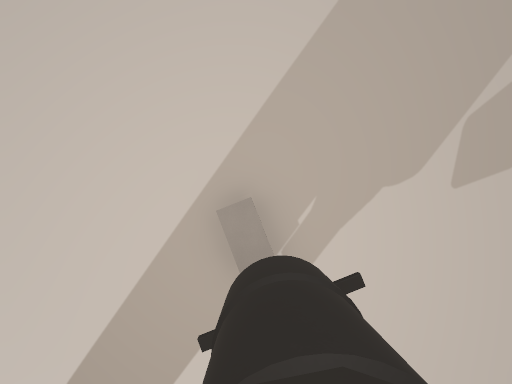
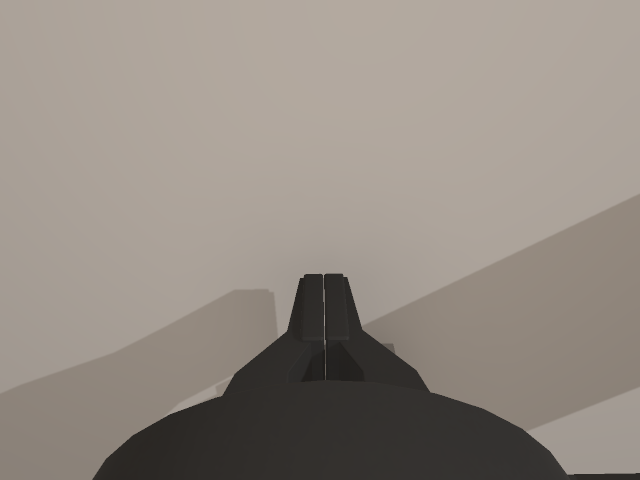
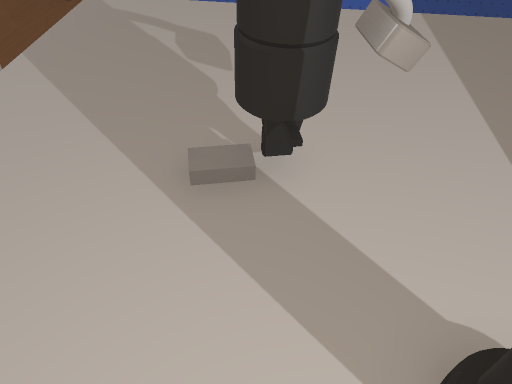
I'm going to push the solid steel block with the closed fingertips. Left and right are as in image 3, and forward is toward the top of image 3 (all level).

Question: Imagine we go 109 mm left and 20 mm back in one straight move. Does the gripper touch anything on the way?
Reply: Yes
